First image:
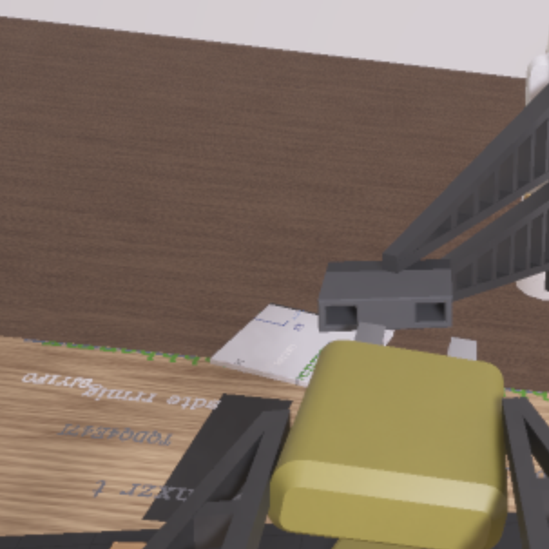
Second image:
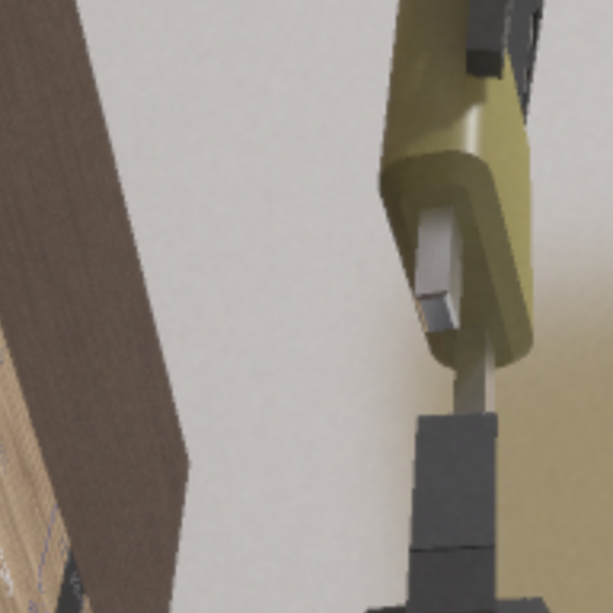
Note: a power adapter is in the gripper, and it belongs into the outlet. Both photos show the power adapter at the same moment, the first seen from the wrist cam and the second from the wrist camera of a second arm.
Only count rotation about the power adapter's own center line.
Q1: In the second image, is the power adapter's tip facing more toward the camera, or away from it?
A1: Toward
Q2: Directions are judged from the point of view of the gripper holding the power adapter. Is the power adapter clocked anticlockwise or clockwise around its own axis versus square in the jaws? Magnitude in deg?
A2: Clockwise, 11°
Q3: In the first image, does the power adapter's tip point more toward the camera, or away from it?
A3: Away
